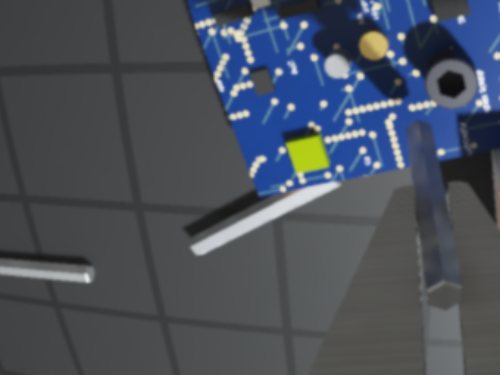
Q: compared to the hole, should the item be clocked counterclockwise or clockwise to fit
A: counterclockwise

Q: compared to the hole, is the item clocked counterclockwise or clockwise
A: clockwise

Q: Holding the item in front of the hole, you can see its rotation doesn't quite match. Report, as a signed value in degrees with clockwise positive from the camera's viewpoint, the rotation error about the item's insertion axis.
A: +8.9 degrees

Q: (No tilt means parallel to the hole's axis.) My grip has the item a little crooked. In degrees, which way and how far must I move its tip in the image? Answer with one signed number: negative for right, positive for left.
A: -6.2°

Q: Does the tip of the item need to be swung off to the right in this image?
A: Yes.

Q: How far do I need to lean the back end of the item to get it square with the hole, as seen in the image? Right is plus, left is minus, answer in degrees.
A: -6.2°

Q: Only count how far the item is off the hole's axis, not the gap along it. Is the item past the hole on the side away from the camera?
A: Yes

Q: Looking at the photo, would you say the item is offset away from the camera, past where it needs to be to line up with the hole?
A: Yes

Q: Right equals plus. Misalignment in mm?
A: -7.8 mm

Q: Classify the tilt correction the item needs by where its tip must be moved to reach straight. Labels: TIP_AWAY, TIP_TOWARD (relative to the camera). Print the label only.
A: TIP_AWAY

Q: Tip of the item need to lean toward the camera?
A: No

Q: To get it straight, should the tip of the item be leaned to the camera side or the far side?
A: Lean it 5.5° to the far side.
